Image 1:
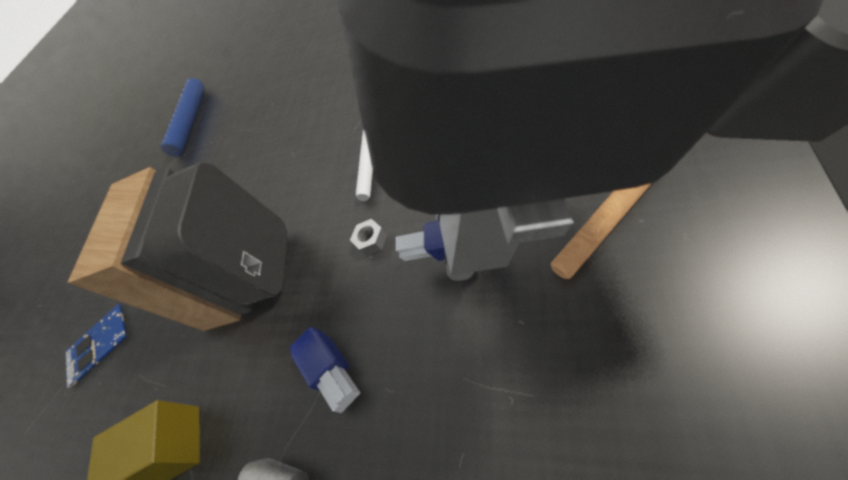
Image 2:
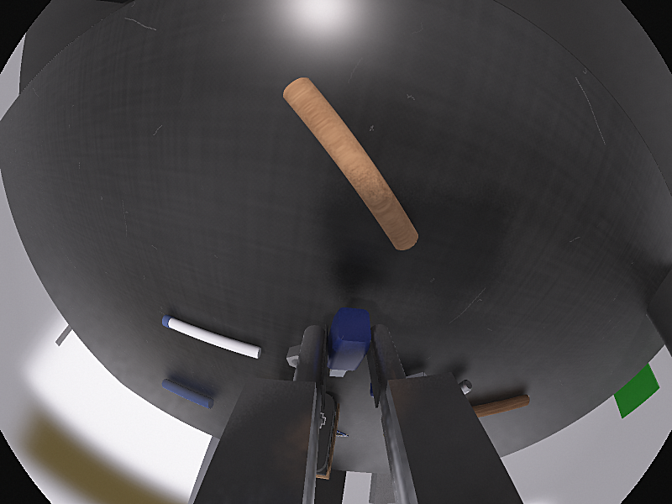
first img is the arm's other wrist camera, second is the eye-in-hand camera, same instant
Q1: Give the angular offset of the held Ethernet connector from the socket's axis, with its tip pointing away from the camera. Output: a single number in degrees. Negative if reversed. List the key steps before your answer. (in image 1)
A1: Tip at [401, 247]
10 mm back along its center line: [421, 244]
If it were straight, that would be at [421, 241]
The difference has a component of 1.0 px towards the camera
At about 0.57 px/mm, that's 1.0 / 0.57 = 1.8 mm
Its back end leans asin(1.8 / 10) = 10° that way, so its tip points away from the camera
Answer: +10
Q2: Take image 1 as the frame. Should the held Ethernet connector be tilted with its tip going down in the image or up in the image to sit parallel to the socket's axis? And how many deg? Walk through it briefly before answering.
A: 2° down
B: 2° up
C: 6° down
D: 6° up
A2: Tip at [401, 247]
10 mm back along its center line: [421, 244]
If it were straight, that would be at [421, 241]
The difference has a component of 2.2 px down in the image
At about 2.21 px/mm, that's 2.2 / 2.21 = 1.0 mm
Its back end leans asin(1.0 / 10) = 6° that way, so its tip points up in the image
Answer: C
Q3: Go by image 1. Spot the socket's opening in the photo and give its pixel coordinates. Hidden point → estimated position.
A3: [251, 263]
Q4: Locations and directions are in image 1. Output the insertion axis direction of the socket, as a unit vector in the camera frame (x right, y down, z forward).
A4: [-0.93, 0.29, 0.25]
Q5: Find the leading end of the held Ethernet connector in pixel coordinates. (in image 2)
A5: [336, 366]
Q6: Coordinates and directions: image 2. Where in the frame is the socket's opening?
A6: [317, 419]
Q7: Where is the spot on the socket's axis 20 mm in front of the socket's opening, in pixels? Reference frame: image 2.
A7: [315, 412]
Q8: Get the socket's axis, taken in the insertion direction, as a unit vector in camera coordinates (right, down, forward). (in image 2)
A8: [0.00, 0.84, 0.55]
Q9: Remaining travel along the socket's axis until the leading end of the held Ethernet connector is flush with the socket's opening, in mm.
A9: 81.2 mm
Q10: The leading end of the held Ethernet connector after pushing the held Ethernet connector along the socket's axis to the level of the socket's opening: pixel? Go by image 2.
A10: [336, 414]
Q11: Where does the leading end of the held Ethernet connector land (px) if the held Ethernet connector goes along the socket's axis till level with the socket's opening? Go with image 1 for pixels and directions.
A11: [257, 292]
